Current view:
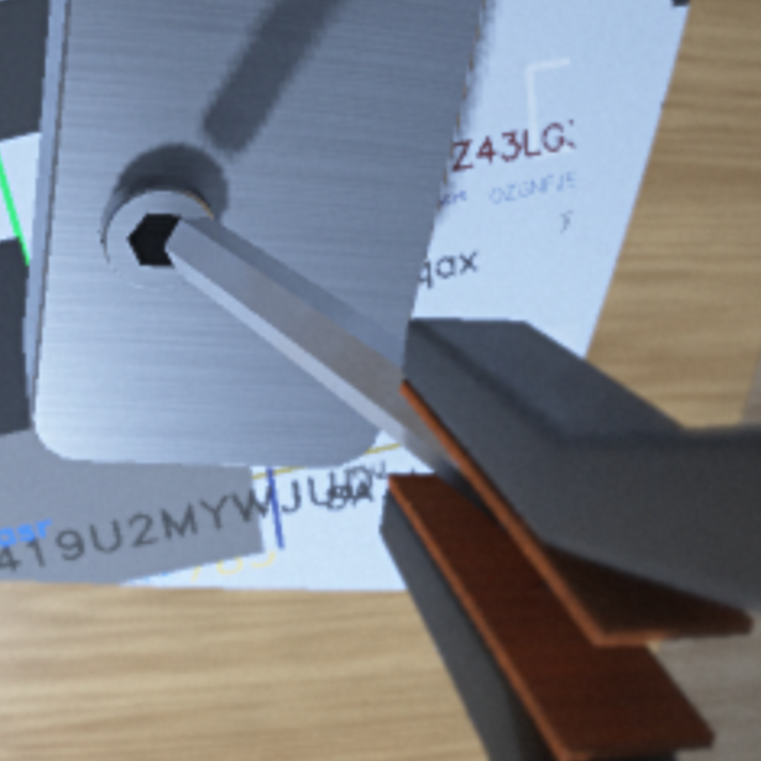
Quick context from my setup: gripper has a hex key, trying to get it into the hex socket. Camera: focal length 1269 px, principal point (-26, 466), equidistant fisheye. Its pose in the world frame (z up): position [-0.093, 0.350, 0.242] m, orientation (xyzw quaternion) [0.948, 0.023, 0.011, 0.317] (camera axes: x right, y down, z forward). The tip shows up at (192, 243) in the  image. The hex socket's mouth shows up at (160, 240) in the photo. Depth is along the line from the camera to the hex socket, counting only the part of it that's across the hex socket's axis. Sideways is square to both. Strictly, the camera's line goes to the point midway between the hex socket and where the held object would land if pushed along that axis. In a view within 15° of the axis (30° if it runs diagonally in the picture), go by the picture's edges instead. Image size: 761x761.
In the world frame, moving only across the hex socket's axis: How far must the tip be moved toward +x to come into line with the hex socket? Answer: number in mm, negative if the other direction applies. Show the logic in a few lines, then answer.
Move to the right ≈ -3.2 mm, along [0.92, 0.39, 0.00]
Move away from the viewer ≈ 0.5 mm, along [0.39, -0.92, 0.00]
x: -3.2 × 0.92 + 0.5 × 0.39 = -2.7 mm
Answer: -2.7
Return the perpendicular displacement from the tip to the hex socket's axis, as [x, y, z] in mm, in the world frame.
[-2.7, -1.7, 0.0]
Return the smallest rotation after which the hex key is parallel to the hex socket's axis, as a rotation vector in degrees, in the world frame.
[11, -14, 0]
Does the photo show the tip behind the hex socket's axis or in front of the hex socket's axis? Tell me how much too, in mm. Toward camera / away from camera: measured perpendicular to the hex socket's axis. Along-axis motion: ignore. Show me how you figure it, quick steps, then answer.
Tip at (192, 243), hex socket at (160, 240)
Gap along the axis ≈ 3.8 mm
Pushed straight in, it lands at (187, 228)
Its miss has a component of 4.0 px toward the viewer
Scale that way ≈ 8.09 px/mm
Offset = 4.0 / 8.09 = 0.5 mm
Answer: In front, 0.5 mm
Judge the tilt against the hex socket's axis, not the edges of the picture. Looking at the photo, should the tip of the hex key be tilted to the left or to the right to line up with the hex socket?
To the right.
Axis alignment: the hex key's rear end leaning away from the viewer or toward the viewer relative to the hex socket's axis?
Toward
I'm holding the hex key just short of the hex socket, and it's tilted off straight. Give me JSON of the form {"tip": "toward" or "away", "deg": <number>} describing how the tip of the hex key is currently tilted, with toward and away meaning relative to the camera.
{"tip": "away", "deg": 5}
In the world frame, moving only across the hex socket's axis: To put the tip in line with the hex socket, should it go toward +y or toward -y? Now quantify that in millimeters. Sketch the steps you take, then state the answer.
Move to the right ≈ -3.2 mm, along [0.92, 0.39, 0.00]
Move away from the viewer ≈ 0.5 mm, along [0.39, -0.92, 0.00]
y: -3.2 × 0.39 + 0.5 × -0.92 = -1.7 mm
Answer: -y, 1.7 mm
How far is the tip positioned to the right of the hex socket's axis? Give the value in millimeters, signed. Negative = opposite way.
3.2
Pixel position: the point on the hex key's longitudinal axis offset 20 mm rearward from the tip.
(278, 303)
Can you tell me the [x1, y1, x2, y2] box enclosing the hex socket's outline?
[128, 213, 192, 267]
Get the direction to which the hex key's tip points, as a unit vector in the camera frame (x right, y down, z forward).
[-0.25, -0.43, 0.87]
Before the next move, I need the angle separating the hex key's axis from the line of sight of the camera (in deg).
29°
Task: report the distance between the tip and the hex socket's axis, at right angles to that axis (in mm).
3.2 mm
